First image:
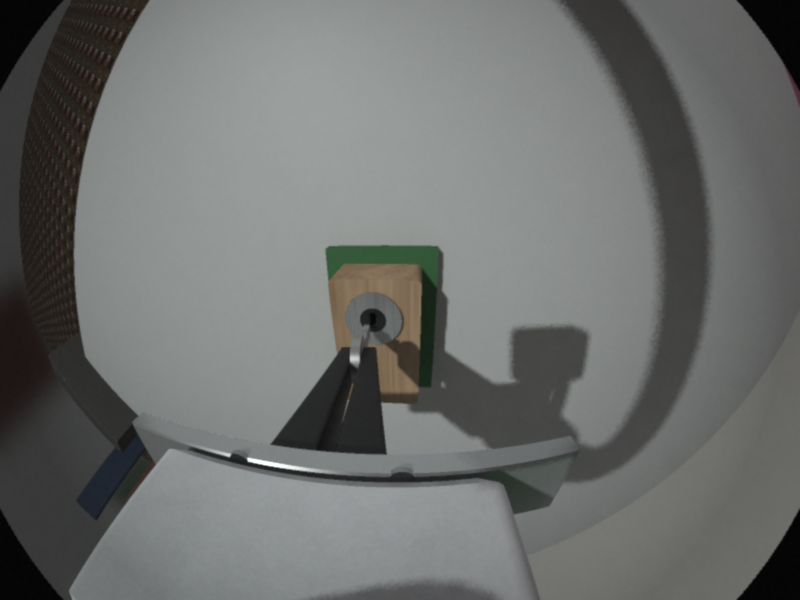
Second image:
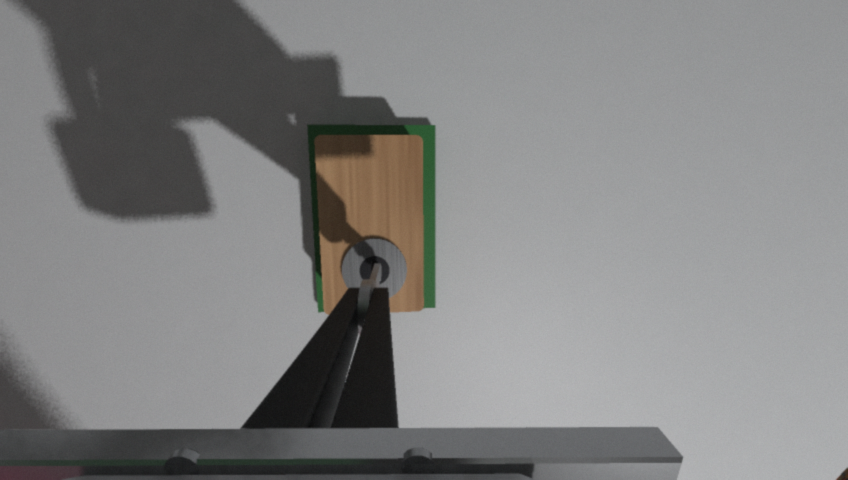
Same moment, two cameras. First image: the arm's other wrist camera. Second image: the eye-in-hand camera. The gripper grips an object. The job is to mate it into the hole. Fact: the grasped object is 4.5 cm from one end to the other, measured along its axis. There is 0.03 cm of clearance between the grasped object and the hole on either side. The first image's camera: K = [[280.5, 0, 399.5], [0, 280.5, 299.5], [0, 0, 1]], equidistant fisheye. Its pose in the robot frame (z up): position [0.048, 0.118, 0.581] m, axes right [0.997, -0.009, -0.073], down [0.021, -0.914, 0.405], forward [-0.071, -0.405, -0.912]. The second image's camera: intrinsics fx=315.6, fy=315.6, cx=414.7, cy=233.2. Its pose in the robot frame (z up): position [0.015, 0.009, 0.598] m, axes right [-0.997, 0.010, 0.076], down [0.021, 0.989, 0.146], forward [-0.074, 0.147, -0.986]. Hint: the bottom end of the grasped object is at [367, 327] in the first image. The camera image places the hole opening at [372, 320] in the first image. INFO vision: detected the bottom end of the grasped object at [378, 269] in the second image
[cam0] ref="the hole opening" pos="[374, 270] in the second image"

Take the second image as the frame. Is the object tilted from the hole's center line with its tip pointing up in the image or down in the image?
up
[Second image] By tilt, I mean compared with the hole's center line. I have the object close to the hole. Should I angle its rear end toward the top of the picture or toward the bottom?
Top
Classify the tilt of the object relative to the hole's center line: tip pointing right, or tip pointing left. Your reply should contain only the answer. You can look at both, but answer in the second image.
right
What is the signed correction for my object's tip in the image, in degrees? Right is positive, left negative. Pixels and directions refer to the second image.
-4°
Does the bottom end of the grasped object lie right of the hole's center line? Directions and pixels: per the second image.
yes
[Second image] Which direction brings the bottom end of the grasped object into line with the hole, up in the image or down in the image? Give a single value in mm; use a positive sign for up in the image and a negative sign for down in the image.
-1.8
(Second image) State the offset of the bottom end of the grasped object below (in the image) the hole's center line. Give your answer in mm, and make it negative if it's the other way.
-1.8
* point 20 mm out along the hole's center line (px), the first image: [366, 340]
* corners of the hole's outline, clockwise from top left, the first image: [369, 312], [375, 313], [376, 327], [370, 327]
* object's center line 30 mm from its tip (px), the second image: [369, 301]
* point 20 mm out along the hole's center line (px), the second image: [372, 283]
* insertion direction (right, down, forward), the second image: [-0.08, -0.15, 0.99]
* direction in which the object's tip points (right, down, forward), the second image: [0.00, -0.28, 0.96]
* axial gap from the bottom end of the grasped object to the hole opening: 4.9 mm
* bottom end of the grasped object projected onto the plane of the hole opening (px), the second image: [379, 266]
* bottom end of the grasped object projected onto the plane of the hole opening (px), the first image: [369, 323]
